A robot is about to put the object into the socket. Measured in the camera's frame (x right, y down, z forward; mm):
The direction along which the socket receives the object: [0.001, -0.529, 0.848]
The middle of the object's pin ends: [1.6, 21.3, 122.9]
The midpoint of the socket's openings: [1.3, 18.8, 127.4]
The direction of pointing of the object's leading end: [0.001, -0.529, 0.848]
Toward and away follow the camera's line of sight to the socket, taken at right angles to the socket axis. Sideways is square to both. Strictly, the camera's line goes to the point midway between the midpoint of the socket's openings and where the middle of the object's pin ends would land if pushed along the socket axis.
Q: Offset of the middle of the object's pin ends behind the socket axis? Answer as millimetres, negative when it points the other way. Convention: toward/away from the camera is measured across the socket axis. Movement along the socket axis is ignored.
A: -0.3

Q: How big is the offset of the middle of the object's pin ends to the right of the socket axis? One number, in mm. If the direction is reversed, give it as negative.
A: 0.3

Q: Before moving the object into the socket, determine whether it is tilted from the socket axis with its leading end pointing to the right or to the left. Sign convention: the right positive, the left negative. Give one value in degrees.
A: 0
